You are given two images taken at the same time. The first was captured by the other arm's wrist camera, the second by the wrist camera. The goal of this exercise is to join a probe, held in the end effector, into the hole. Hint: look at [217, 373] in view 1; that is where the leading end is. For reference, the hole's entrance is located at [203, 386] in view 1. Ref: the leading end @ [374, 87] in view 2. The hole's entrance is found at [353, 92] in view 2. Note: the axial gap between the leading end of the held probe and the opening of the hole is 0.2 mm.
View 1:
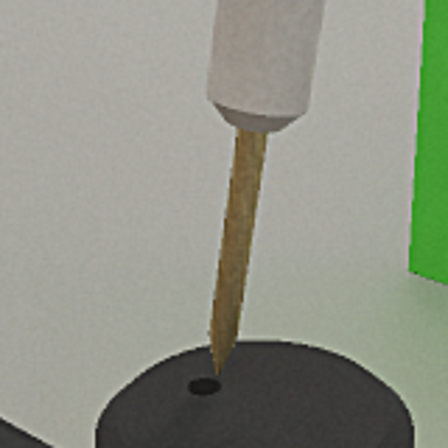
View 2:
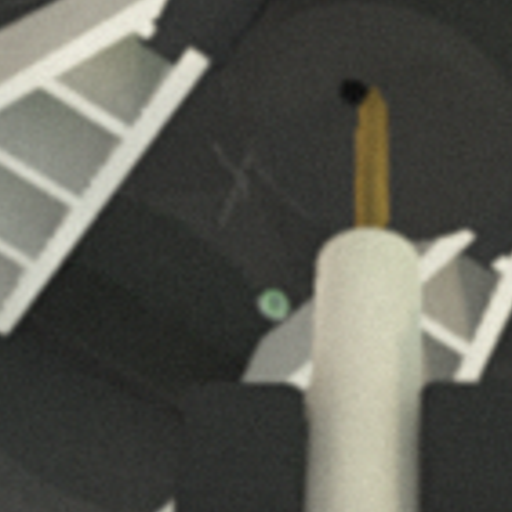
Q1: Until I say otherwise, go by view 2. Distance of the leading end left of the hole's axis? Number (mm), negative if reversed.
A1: -1.7
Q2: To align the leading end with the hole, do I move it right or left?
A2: left
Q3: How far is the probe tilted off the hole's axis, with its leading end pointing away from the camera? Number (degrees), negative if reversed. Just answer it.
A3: 3.6
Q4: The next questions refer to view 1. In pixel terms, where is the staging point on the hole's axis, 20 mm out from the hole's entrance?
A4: [192, 188]
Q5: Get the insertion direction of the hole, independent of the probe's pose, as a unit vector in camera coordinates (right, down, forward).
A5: [0.00, 0.79, 0.61]
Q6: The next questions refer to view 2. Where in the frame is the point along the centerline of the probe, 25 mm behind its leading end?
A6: [369, 259]
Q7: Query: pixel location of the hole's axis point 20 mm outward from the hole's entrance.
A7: [303, 223]
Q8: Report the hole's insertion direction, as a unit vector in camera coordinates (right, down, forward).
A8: [0.20, -0.74, 0.64]
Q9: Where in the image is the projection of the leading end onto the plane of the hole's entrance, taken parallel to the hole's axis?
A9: [374, 86]
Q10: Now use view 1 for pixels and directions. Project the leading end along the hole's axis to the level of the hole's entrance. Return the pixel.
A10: [217, 375]
